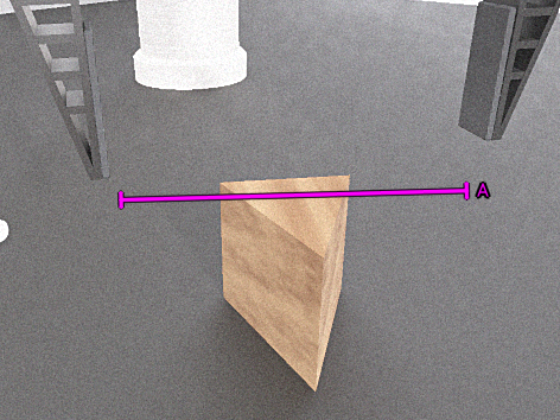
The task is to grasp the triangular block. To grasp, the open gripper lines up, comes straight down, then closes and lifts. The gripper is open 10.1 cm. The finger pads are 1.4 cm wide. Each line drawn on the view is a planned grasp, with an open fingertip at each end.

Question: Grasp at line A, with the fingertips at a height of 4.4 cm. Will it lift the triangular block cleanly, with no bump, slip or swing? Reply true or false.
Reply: false
